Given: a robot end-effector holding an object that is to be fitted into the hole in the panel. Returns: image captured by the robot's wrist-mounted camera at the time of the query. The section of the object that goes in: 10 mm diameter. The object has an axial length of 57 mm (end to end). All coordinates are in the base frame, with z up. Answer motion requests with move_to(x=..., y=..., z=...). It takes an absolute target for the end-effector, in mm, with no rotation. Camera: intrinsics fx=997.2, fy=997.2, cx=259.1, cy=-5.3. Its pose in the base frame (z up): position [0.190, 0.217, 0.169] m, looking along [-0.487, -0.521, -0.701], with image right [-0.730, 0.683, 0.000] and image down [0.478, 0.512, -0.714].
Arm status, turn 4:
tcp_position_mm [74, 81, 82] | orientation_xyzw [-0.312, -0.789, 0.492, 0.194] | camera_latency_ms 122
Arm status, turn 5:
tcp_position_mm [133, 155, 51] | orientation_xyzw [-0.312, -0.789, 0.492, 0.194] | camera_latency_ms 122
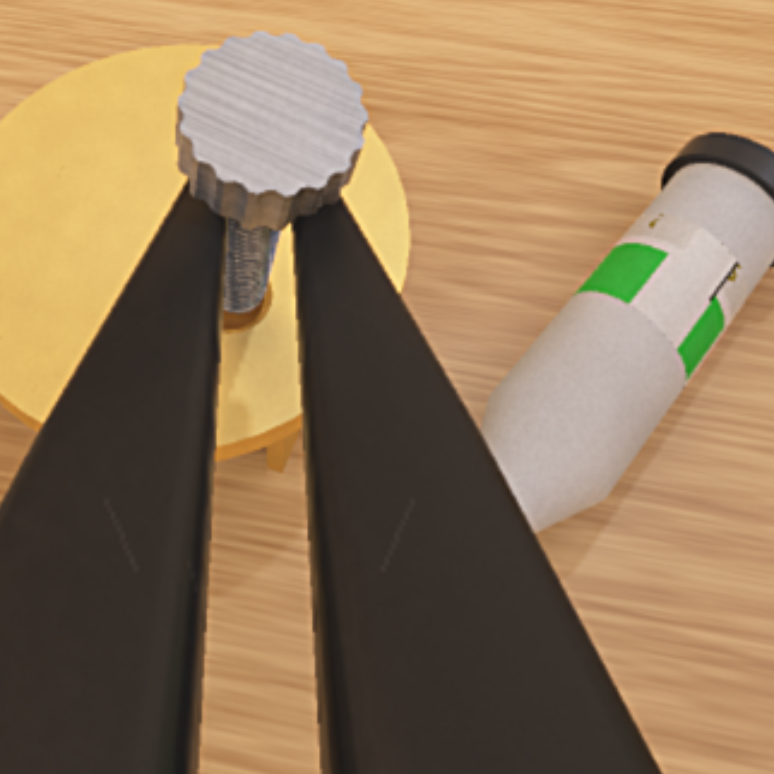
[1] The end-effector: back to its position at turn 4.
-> move_to(x=74, y=81, z=82)

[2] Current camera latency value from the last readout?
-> 122 ms
